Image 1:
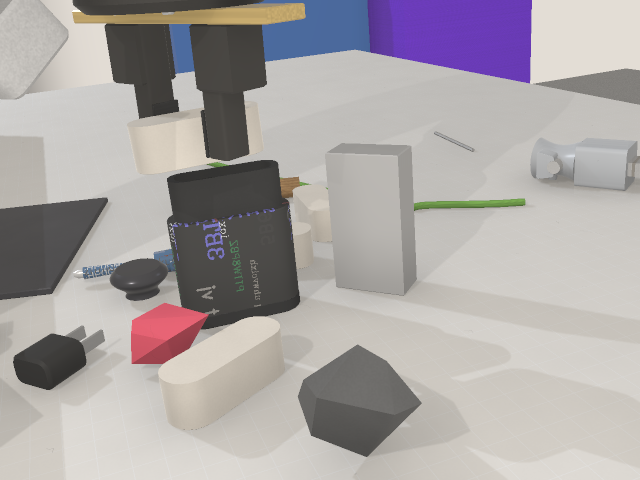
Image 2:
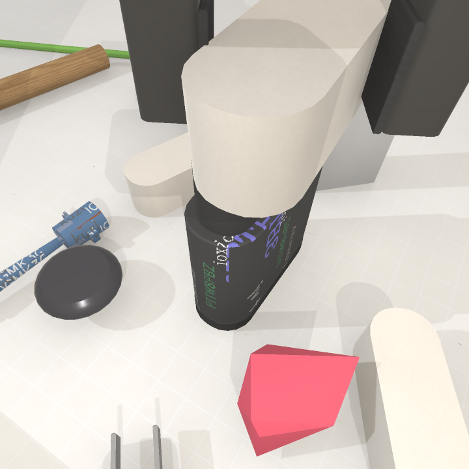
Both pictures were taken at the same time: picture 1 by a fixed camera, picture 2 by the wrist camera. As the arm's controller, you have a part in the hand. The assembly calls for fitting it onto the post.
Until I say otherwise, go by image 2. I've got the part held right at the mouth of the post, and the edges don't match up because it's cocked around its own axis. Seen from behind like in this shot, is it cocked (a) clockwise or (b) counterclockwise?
b
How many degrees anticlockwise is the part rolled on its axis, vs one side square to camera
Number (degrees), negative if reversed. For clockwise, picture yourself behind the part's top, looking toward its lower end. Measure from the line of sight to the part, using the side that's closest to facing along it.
-20
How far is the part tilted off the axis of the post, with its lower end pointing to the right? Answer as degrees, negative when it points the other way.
1
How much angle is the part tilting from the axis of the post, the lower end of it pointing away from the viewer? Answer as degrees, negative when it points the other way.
1
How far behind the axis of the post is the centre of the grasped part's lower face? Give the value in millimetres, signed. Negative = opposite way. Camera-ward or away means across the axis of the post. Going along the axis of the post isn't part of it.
-15.3
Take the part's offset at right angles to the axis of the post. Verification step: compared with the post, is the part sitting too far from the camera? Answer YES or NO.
NO
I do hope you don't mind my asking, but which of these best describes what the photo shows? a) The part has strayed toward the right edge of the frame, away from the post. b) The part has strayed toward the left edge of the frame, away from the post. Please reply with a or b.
a
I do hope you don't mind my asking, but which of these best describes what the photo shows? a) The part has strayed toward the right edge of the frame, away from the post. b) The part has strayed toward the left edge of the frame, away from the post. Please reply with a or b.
a
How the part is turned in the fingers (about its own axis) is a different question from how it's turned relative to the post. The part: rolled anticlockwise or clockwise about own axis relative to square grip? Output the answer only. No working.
clockwise
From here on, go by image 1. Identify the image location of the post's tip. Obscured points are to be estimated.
(223, 170)
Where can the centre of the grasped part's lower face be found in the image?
(201, 159)
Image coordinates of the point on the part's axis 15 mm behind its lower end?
(196, 127)
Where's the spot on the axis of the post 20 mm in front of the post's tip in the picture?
(217, 131)
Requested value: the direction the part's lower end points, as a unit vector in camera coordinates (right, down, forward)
[0.11, 0.93, 0.36]
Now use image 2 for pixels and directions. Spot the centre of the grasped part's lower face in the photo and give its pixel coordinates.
(291, 123)
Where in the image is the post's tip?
(267, 119)
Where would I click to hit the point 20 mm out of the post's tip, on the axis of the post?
(275, 46)
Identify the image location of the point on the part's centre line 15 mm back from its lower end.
(301, 58)
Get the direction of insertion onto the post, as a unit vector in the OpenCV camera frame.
[-0.02, 0.60, 0.80]
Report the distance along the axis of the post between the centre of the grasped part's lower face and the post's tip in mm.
10.6 mm
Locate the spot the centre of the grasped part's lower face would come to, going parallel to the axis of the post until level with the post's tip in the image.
(285, 158)
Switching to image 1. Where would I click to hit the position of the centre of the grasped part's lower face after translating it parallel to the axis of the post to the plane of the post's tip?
(204, 180)
